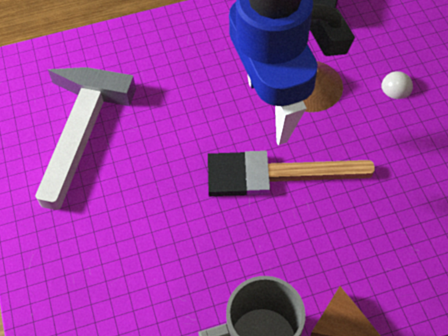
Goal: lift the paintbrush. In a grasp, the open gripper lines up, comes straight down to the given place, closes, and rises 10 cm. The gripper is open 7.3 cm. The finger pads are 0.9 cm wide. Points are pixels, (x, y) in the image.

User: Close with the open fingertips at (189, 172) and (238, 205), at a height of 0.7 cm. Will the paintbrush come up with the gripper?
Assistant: No.
